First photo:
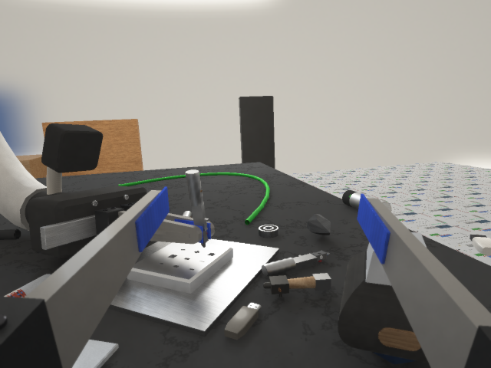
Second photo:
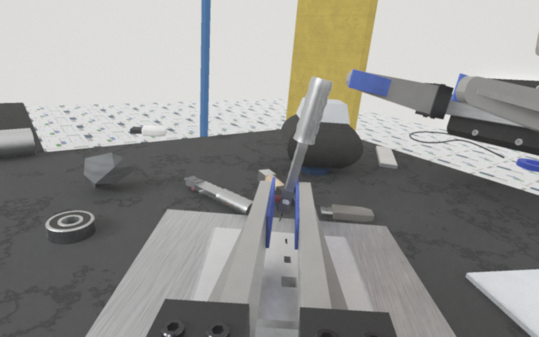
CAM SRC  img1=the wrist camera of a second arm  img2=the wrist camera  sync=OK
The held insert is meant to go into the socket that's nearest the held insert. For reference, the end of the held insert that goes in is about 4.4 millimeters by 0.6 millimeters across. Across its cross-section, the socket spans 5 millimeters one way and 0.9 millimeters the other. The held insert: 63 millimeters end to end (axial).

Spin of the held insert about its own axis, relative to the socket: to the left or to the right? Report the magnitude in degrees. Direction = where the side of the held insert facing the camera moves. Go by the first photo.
Unclear from this view: somewhere between 19° left and 12° right. A closer look or another angle would help.
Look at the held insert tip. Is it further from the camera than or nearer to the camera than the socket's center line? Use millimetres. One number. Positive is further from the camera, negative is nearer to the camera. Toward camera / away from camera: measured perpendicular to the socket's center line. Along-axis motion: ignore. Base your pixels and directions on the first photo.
+3
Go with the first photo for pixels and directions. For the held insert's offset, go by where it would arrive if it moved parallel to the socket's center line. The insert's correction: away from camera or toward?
Toward the camera.
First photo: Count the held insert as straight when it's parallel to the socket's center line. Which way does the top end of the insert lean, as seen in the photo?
Left
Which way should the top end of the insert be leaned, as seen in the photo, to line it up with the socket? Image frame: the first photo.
Right
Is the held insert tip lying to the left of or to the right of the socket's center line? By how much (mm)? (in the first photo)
Right, 2 mm
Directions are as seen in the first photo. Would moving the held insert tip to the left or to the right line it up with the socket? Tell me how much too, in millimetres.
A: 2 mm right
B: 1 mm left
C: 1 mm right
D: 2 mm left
D
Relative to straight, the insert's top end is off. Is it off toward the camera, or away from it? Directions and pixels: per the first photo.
toward
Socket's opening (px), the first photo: (202, 261)
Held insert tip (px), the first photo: (204, 247)
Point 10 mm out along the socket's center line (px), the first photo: (201, 249)
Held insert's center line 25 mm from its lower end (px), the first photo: (199, 219)
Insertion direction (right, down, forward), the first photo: [0.04, 0.98, 0.20]
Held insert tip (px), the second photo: (279, 221)
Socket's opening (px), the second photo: (286, 241)
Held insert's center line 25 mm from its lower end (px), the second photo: (295, 169)
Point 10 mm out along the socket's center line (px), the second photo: (288, 221)
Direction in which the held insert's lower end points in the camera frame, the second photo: [-0.25, 0.92, 0.31]
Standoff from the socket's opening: 10 mm
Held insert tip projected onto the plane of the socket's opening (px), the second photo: (277, 240)
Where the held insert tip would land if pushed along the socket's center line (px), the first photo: (204, 259)
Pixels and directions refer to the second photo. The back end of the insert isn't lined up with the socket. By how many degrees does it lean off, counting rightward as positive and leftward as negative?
+10°
